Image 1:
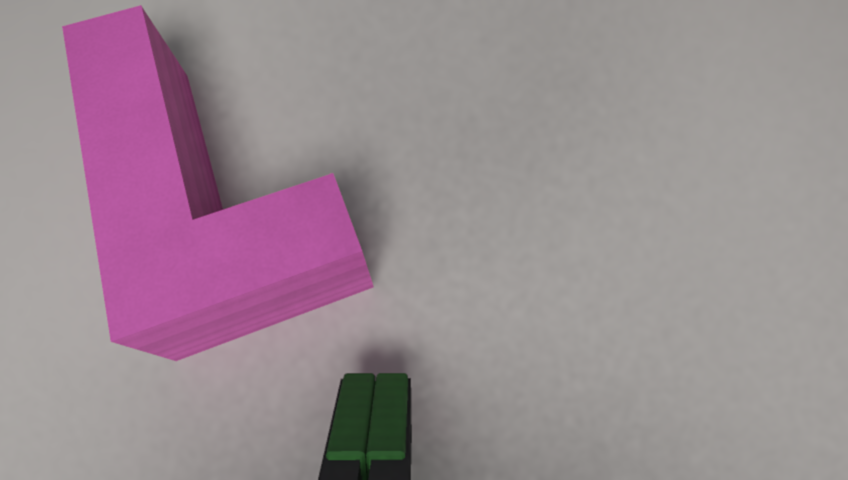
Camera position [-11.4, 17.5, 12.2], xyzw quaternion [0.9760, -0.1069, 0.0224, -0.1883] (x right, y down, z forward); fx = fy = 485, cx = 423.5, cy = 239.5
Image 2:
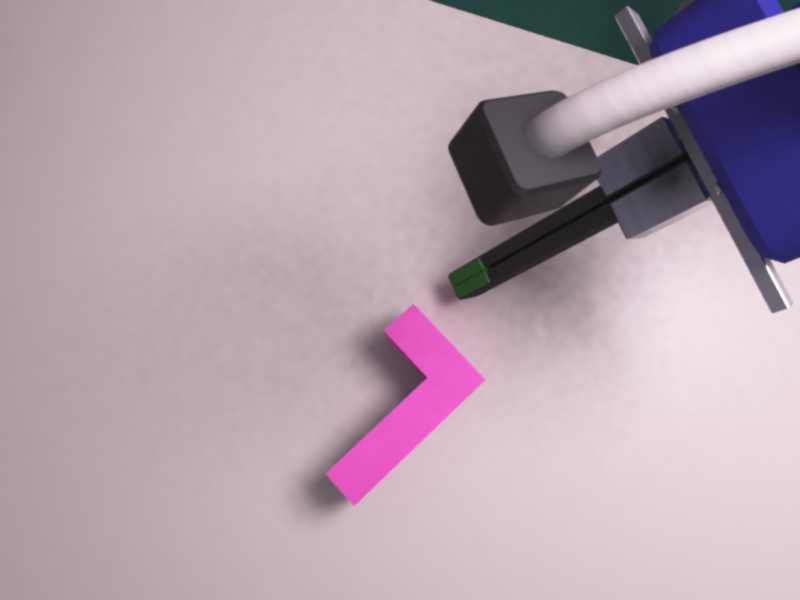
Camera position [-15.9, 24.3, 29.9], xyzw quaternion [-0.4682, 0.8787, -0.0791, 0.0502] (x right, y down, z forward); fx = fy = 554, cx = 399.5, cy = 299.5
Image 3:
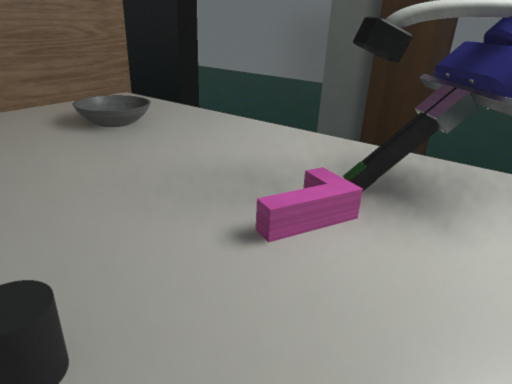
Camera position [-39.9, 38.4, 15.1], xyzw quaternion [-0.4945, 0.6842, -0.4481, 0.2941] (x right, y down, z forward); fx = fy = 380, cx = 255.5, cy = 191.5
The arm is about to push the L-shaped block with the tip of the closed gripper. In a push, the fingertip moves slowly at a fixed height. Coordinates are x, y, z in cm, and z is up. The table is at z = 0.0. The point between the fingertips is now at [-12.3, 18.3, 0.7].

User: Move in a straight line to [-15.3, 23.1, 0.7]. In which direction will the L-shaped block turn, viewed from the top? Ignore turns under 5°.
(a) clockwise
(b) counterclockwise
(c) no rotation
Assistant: c

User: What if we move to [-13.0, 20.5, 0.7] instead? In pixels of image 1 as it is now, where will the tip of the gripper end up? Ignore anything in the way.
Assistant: [332, 319]
